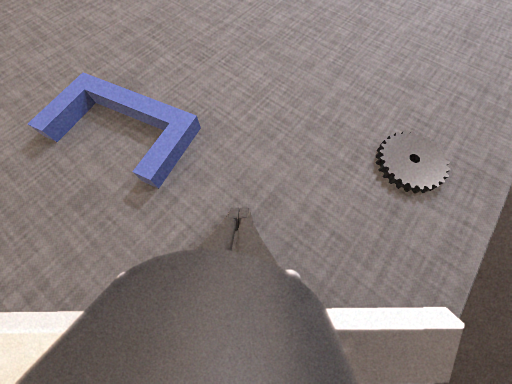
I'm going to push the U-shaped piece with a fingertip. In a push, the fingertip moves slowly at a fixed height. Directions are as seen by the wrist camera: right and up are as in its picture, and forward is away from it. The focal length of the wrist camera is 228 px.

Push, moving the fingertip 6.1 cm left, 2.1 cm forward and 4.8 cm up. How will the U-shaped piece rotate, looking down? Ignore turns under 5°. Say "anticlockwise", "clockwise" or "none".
none

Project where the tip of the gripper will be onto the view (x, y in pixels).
[159, 145]

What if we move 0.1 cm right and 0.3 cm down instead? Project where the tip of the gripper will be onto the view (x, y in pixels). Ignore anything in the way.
[240, 218]

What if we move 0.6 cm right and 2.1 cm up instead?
[248, 180]

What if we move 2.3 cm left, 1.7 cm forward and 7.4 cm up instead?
[210, 109]
